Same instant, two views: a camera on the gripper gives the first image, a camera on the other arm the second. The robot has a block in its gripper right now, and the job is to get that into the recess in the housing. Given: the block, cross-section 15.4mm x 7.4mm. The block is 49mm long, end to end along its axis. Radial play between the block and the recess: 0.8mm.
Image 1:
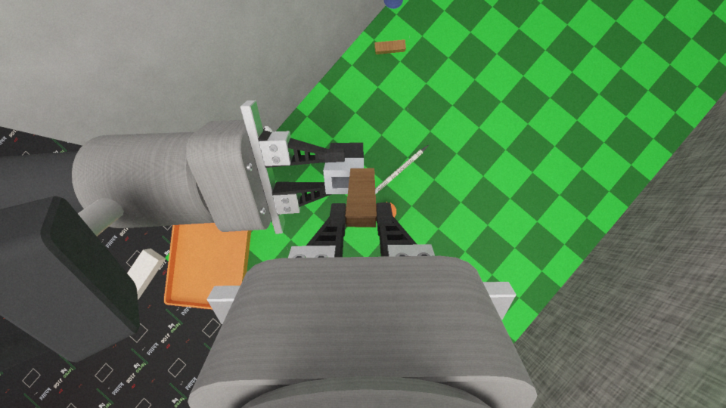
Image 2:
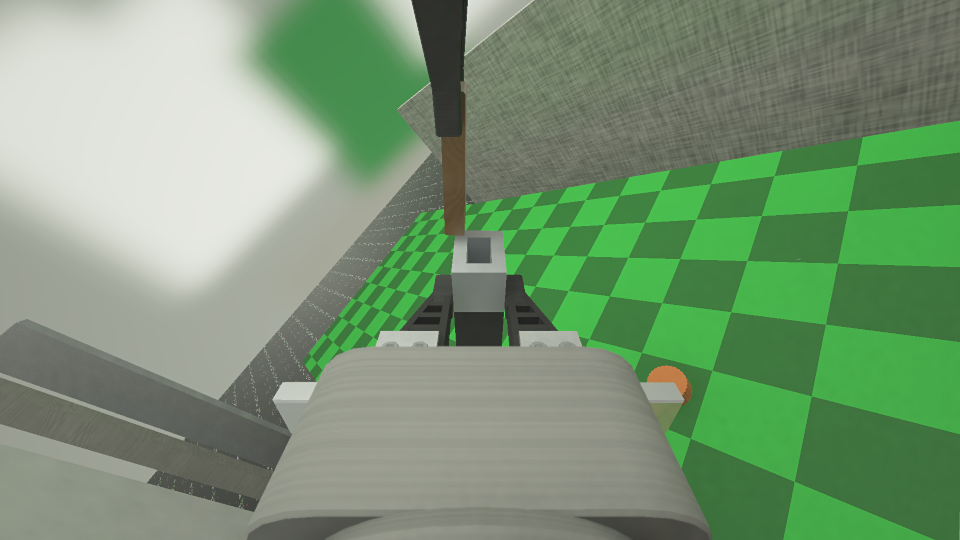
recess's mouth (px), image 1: (344, 182)
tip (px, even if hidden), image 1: (362, 172)
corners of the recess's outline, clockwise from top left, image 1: (331, 176), (356, 176), (356, 188), (332, 188)
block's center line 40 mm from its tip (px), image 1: (361, 210)
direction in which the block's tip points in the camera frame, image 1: [0.01, -0.61, 0.79]
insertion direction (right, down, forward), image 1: [0.00, -0.58, 0.81]
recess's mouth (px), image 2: (479, 249)
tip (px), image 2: (455, 225)
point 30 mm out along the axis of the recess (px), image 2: (479, 171)
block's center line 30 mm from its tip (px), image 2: (454, 149)
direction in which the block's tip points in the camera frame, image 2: [-0.04, 0.77, 0.63]
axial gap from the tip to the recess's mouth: 0.29 cm
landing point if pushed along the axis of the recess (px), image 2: (456, 231)
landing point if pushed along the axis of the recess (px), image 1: (362, 170)
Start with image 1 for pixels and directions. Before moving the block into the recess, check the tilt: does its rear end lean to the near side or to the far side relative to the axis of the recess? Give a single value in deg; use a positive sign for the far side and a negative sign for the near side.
2.0
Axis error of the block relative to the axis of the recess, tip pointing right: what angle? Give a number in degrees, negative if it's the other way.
0.9
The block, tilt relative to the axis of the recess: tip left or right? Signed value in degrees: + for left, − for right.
-0.9
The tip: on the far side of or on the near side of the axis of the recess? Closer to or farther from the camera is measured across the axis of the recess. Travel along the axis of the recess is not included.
near side
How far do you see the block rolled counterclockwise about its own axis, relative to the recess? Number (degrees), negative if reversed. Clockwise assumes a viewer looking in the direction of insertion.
0.0
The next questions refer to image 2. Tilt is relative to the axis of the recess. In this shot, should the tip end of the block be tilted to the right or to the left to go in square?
It should be tilted to the right.
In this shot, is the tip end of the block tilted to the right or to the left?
It's tilted to the left.
